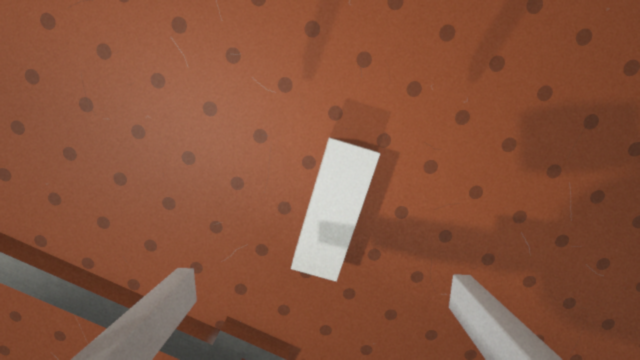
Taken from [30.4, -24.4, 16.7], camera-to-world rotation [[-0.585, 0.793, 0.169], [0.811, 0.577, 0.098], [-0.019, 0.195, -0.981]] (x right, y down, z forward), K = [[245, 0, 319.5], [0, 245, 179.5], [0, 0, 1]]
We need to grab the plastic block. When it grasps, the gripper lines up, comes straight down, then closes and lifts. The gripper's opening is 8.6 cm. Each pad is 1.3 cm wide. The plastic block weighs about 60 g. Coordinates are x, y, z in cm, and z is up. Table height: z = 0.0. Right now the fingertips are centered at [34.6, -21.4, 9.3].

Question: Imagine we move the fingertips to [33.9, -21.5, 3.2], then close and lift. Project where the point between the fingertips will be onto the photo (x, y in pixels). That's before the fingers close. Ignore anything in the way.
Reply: [330, 210]

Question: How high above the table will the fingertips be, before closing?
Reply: 3.2 cm

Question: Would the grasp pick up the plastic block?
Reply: No.
